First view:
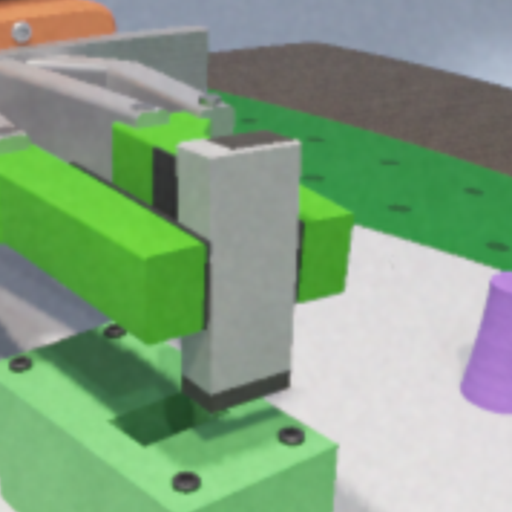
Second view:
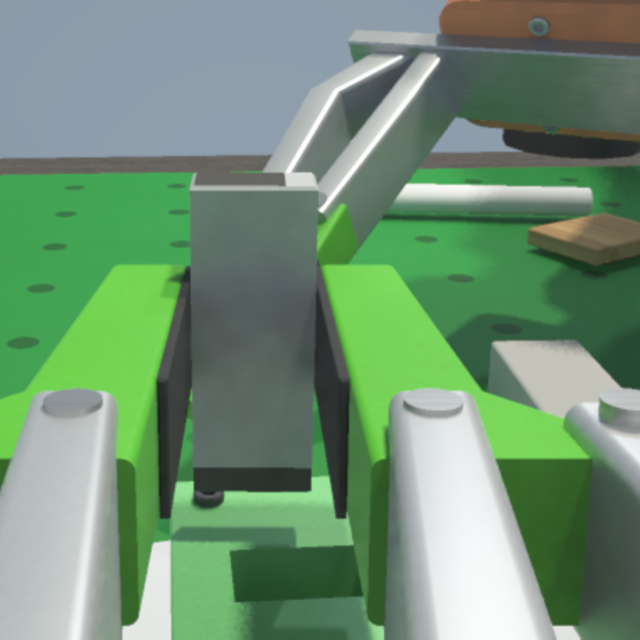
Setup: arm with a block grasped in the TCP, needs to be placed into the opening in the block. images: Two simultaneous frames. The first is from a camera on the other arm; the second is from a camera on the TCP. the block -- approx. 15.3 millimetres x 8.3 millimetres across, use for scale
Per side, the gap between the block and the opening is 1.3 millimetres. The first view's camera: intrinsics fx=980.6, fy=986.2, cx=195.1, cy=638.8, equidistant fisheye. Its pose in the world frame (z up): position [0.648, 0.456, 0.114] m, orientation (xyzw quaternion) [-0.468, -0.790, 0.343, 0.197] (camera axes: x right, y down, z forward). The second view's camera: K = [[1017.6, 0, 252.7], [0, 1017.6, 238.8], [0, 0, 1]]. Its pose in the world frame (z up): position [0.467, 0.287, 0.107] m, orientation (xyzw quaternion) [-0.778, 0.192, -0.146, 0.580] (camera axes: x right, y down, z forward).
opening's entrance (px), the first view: [168, 416]
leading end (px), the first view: [236, 392]
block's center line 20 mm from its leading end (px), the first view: [238, 276]
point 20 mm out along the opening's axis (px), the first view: [165, 307]
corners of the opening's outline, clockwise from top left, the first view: [106, 421], [191, 387], [231, 412], [144, 447]
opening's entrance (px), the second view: [303, 572]
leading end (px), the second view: [252, 477]
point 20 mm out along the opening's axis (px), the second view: [306, 428]
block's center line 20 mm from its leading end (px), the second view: [253, 338]
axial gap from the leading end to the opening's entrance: 7.4 mm
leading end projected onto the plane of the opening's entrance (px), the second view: [252, 526]
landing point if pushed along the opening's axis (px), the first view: [235, 431]
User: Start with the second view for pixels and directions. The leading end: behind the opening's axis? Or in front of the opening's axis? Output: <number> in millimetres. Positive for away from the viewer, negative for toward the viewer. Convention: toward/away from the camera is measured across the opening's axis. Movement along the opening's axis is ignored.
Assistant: 10.2
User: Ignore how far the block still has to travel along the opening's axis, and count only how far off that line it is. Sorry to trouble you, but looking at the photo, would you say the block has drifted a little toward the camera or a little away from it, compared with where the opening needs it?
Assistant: away
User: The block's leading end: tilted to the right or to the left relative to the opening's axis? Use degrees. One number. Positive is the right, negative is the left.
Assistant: 0.0
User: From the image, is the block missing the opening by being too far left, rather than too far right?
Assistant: Yes
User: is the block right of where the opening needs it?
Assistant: no
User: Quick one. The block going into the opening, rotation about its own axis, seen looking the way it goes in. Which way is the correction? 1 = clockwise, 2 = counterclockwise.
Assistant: 2
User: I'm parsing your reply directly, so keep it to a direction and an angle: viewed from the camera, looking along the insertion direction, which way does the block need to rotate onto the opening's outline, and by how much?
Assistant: counterclockwise 4.8°
